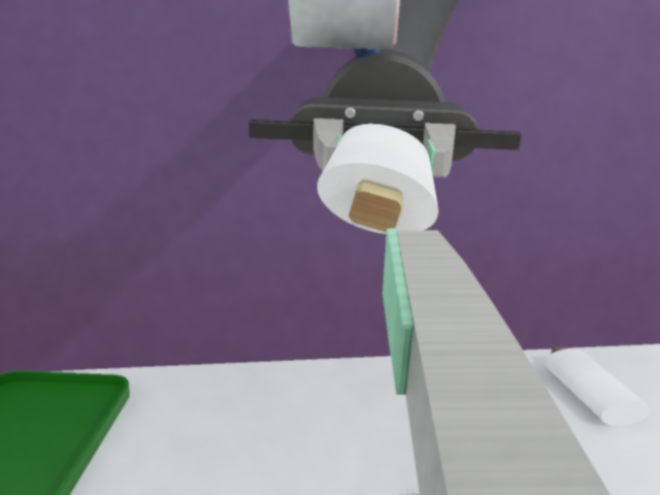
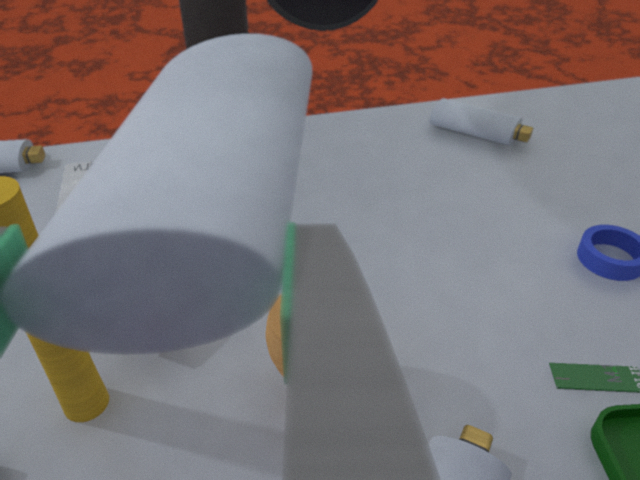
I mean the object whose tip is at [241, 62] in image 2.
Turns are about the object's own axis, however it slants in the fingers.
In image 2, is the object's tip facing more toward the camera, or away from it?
Away
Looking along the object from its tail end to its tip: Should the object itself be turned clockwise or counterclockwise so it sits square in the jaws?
Clockwise
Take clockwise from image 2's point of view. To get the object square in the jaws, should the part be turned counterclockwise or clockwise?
Clockwise
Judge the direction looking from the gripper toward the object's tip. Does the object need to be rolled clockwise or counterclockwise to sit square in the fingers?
Clockwise
